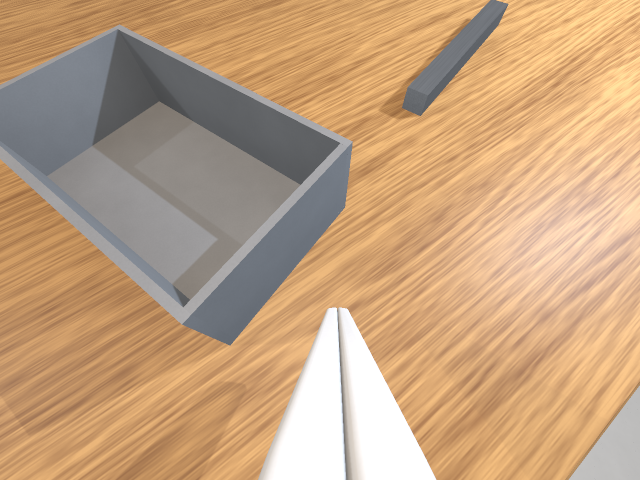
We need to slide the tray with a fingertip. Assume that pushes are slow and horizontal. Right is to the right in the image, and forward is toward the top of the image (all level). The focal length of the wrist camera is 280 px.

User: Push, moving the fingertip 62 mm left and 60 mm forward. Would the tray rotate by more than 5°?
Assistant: No
